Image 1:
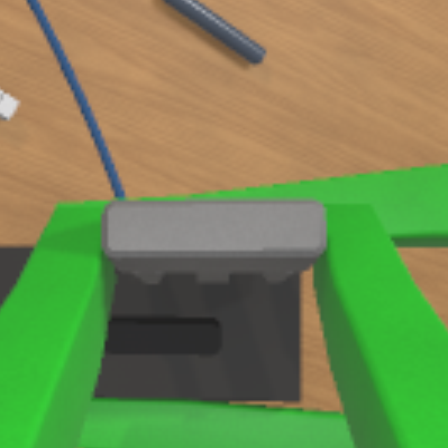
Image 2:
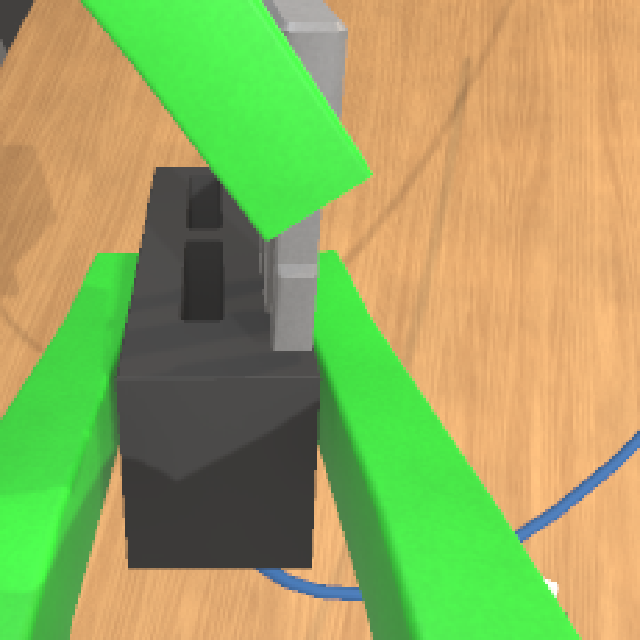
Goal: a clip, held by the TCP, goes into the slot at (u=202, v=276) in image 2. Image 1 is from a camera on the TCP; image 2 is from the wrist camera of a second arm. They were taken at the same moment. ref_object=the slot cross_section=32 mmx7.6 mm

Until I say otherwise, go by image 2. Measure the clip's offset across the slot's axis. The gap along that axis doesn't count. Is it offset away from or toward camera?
Toward
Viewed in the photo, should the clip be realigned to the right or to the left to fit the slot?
Left
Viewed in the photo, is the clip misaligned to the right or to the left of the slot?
Right
